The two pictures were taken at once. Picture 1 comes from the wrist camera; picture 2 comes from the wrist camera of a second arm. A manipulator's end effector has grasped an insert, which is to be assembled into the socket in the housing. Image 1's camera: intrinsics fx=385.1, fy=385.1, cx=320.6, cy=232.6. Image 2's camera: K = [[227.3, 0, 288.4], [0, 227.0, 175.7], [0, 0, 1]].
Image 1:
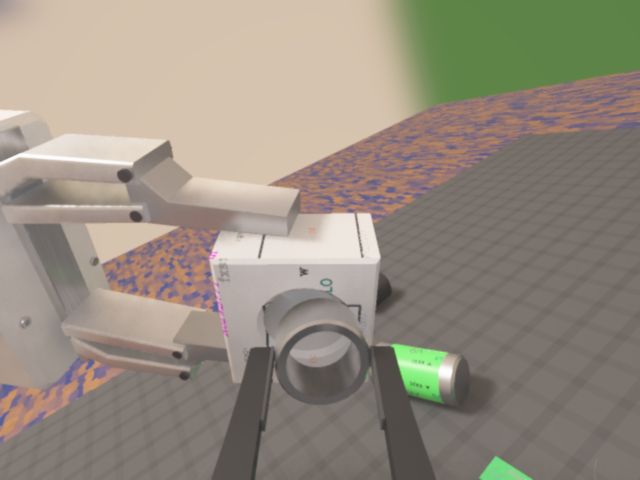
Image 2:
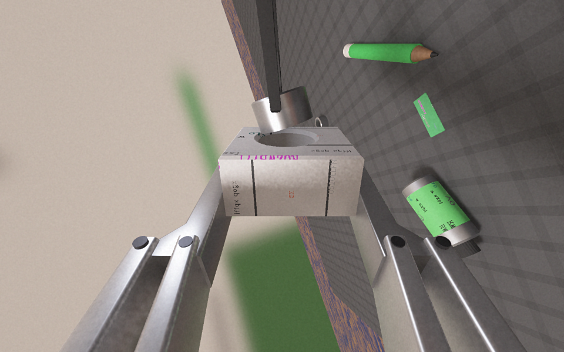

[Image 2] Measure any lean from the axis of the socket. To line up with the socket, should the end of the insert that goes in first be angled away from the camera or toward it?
away
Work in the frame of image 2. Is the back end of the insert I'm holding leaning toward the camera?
No.
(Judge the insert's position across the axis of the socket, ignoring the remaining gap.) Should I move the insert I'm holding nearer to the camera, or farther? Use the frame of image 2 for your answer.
I should move it nearer.
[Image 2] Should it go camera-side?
Yes.
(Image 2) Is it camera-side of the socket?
No.
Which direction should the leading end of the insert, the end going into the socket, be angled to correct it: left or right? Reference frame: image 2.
left
